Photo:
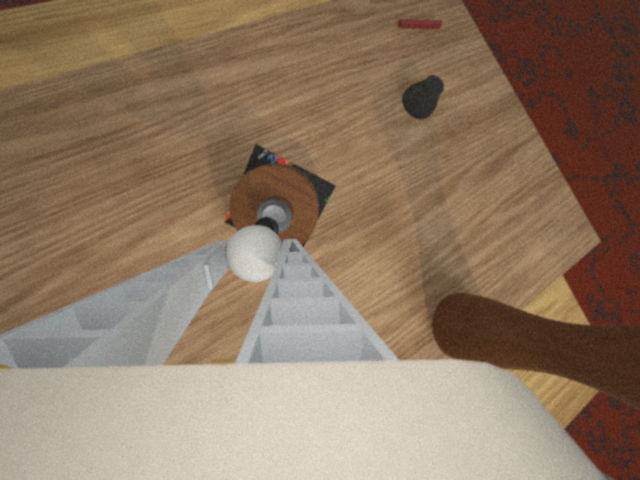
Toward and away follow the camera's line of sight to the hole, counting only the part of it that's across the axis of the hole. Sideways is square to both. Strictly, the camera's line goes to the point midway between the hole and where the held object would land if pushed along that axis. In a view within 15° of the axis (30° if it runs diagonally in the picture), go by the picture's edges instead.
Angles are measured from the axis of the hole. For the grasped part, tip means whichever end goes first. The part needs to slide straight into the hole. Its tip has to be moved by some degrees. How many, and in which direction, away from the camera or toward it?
6 degrees, away from the camera.
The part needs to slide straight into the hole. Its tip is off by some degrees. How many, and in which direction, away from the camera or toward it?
6 degrees, toward the camera.
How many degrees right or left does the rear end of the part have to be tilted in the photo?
4° left.
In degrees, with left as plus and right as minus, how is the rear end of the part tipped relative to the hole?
-4°
